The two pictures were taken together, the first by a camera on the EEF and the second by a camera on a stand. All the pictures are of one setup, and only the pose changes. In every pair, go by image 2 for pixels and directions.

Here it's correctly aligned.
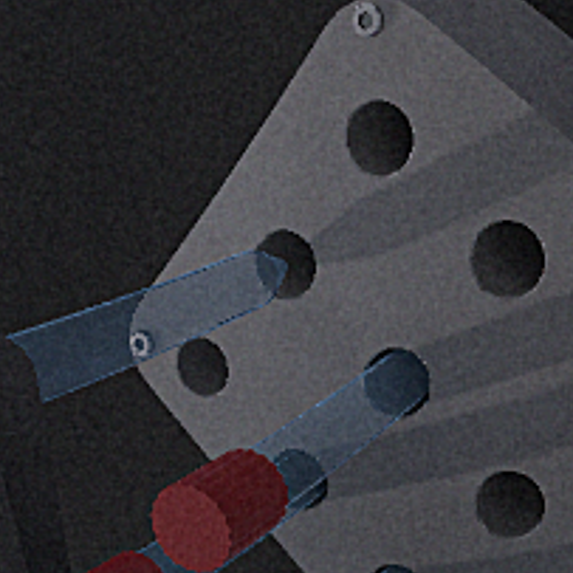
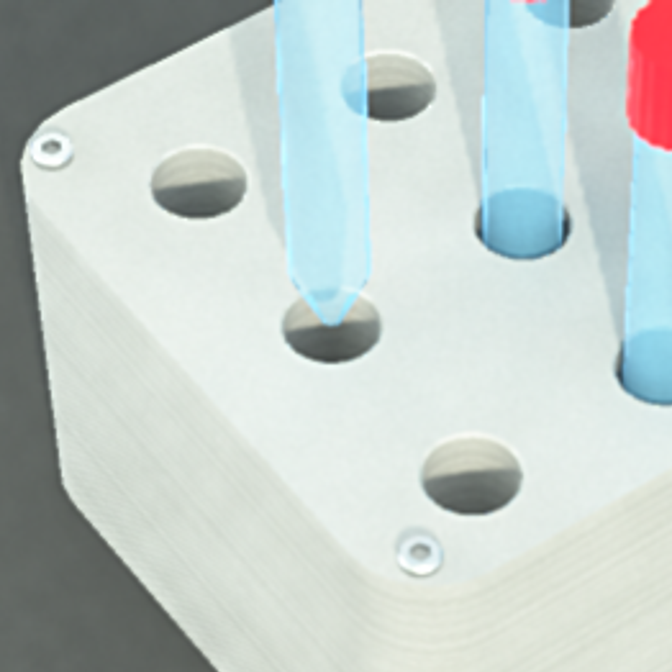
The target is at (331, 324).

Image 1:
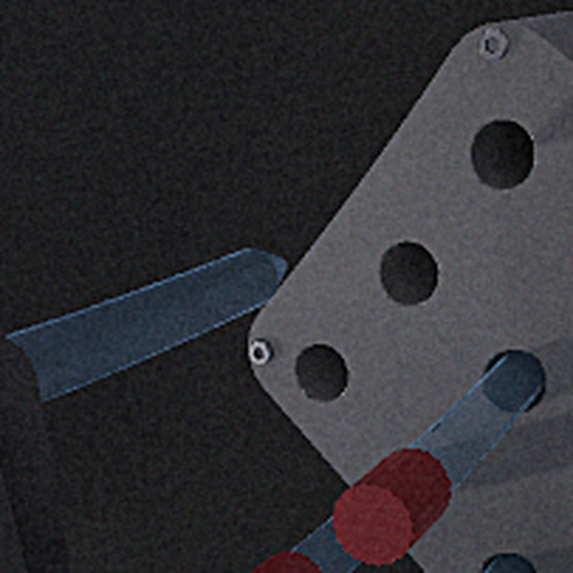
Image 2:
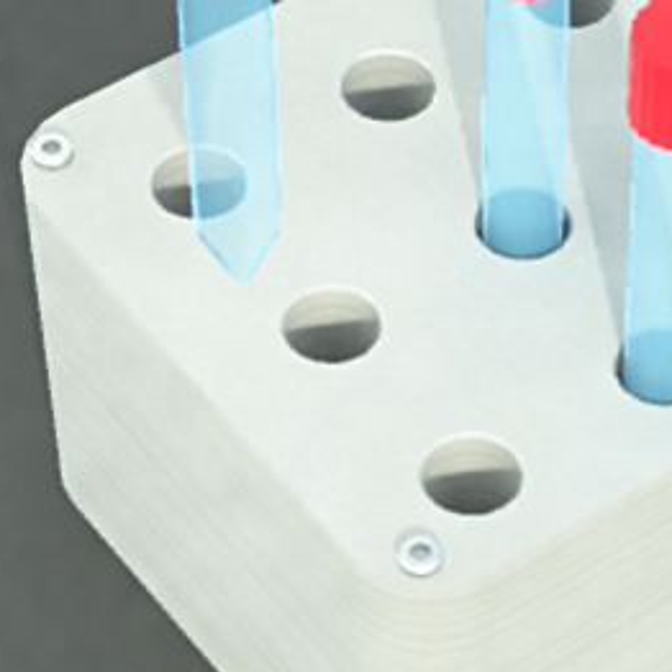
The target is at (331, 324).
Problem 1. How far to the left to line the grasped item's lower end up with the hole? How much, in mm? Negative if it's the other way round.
-9.3
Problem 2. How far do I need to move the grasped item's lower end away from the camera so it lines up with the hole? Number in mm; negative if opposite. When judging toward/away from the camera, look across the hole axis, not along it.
10.4
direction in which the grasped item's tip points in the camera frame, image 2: [-0.06, 0.58, 0.81]

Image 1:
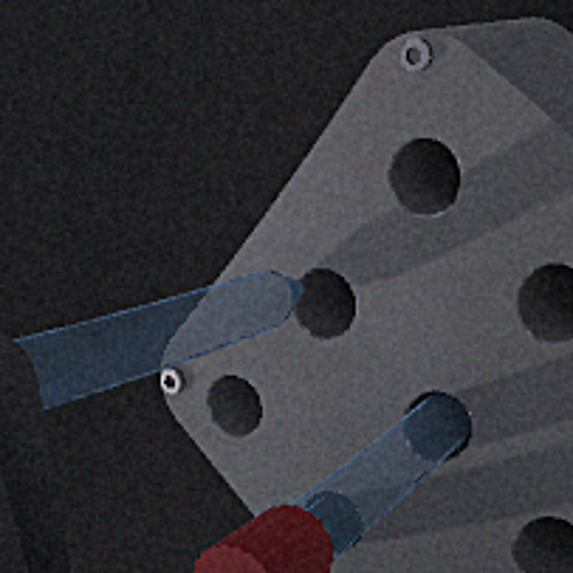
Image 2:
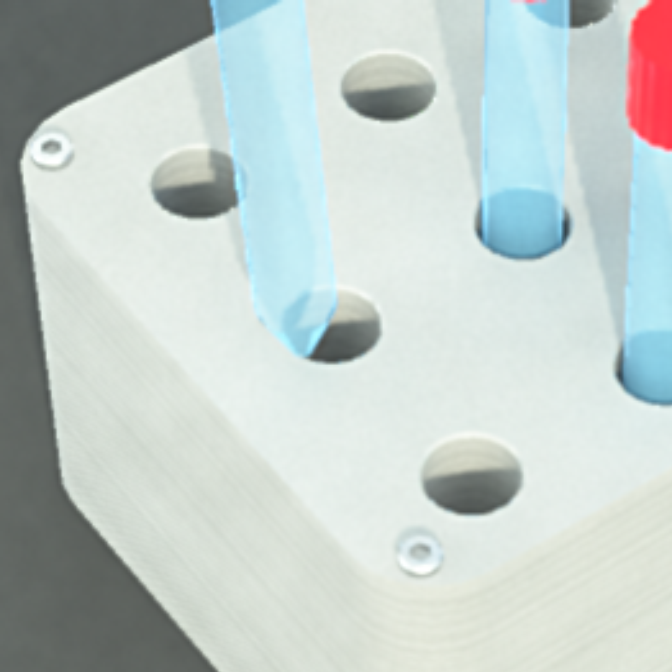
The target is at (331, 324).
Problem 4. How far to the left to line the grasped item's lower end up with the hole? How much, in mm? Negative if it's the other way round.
-3.4
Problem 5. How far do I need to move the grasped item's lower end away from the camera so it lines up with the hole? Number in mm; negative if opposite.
3.7
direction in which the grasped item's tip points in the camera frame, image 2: [-0.01, 0.56, 0.83]
